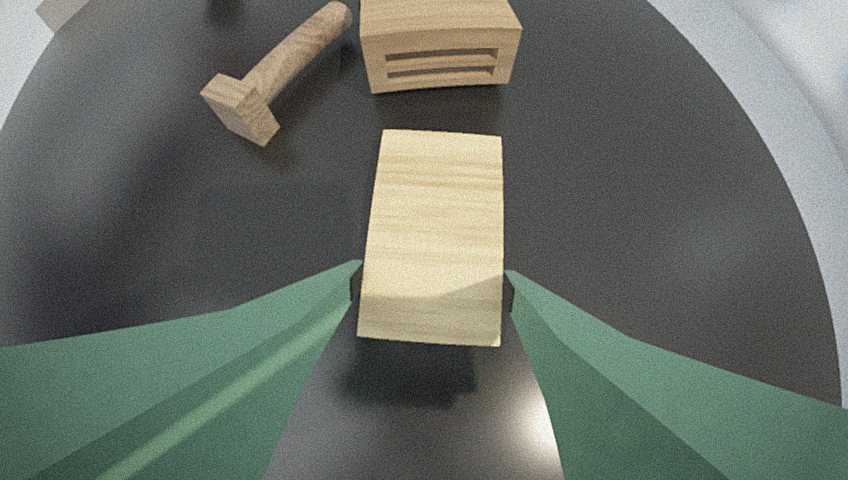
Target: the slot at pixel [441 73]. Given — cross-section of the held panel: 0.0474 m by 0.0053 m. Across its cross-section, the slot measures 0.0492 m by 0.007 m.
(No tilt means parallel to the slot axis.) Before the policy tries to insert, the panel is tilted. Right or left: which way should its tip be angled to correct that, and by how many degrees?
Left, 10.9 degrees
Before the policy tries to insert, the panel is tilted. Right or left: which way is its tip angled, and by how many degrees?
Right, 10.9 degrees
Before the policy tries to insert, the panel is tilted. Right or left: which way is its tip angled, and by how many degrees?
Right, 10.9 degrees
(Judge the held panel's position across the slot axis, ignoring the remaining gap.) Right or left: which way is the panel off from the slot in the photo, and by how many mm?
Left, 5.2 mm
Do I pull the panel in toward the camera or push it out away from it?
Pull it in toward the camera, 3.0 mm.
